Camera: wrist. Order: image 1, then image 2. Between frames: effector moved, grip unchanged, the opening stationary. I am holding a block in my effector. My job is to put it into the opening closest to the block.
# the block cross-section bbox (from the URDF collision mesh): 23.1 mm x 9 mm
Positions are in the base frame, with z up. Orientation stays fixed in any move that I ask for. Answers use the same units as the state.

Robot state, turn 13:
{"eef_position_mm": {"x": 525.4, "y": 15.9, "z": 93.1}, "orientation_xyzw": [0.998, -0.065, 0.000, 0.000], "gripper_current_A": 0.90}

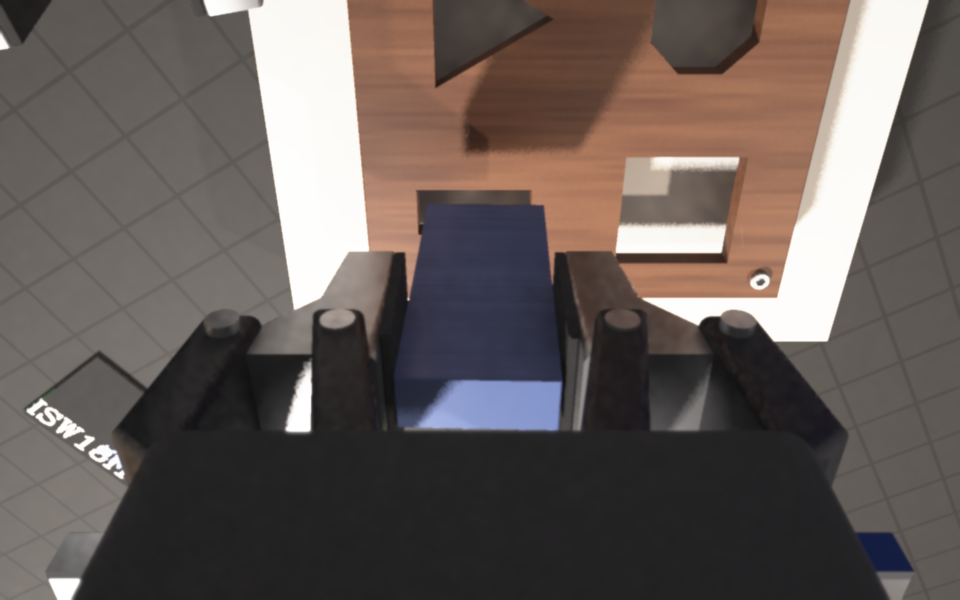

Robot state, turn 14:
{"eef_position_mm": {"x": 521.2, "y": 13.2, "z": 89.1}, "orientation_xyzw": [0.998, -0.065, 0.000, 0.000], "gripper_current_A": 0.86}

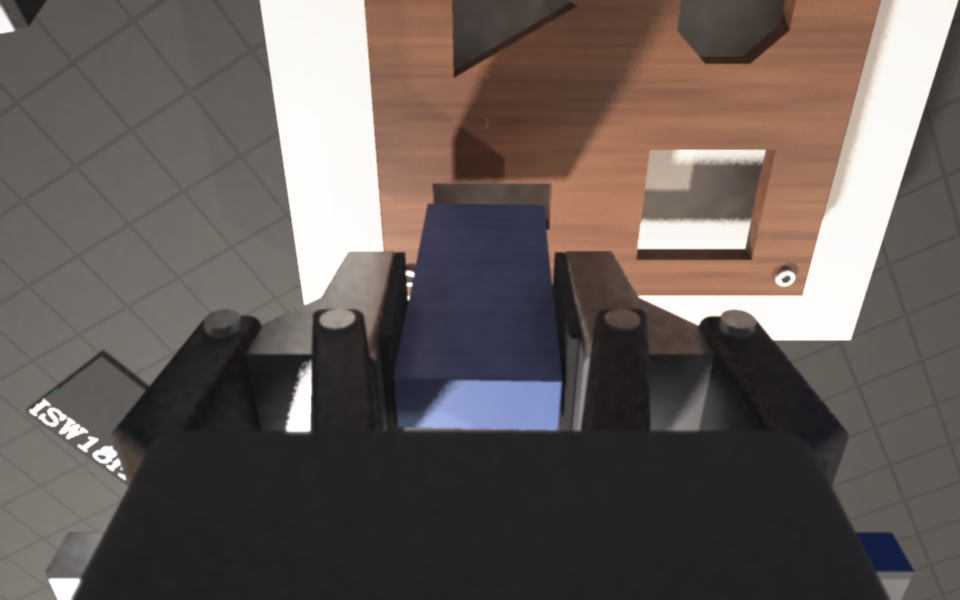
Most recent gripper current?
0.86 A
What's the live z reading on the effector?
89.1 mm
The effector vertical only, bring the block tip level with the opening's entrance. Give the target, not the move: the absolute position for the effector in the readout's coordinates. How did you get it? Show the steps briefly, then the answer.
Now at {"x": 521.2, "y": 13.2, "z": 89.1}
Move by {"x": 0.0, "y": 0.0, "z": -8.8}
x: 521.2 + 0.0 = 521.2
y: 13.2 + 0.0 = 13.2
z: 89.1 - 8.8 = 80.3
Final answer: {"x": 521.2, "y": 13.2, "z": 80.3}
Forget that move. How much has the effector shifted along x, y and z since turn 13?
{"x": -4.2, "y": -2.7, "z": -4.0}
